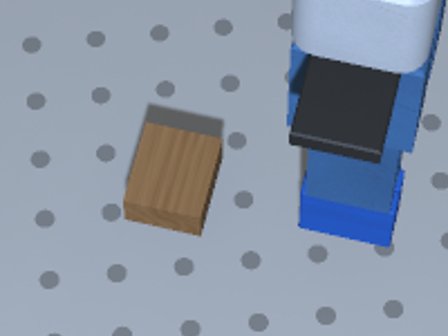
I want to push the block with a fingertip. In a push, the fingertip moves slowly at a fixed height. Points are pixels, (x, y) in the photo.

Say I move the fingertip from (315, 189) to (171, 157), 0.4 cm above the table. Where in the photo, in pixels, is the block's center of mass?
(173, 179)

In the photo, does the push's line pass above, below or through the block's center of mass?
Above it

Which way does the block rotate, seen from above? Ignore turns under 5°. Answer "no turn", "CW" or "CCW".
CCW
